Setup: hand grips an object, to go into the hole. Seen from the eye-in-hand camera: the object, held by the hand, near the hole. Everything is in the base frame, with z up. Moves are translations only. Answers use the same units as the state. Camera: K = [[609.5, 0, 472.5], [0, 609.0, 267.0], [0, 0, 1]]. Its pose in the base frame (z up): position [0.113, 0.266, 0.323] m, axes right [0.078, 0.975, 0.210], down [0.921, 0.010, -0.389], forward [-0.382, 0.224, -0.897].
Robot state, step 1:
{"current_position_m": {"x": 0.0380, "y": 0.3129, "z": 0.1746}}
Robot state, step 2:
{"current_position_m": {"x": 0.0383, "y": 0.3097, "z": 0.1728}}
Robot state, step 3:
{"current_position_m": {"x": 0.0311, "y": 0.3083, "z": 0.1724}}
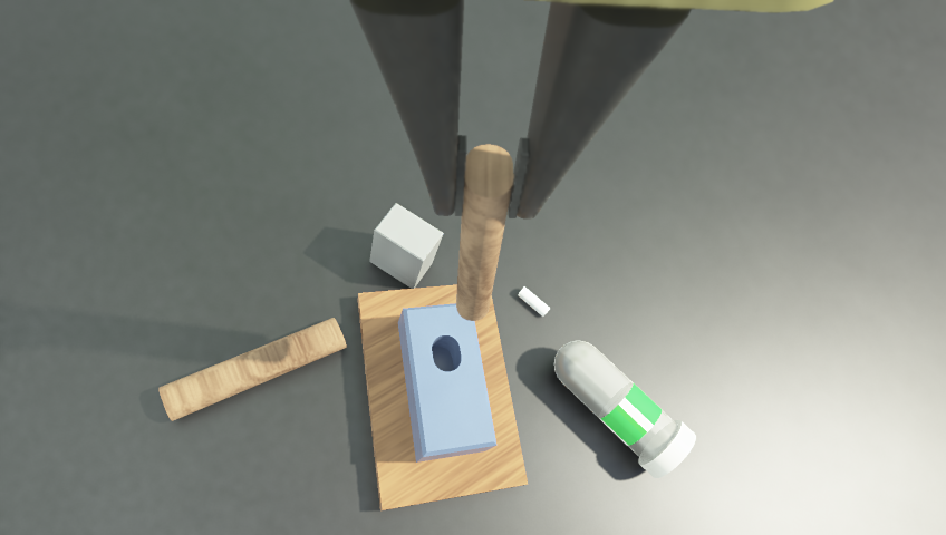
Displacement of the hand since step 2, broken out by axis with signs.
{"x": -0.0072, "y": -0.0014, "z": -0.0004}
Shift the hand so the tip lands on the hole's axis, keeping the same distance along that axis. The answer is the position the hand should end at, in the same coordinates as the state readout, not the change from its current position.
{"x": 0.0353, "y": 0.3086, "z": 0.1724}
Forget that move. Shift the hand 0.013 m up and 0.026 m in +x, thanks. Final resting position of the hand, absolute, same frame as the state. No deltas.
{"x": 0.0571, "y": 0.3083, "z": 0.1854}
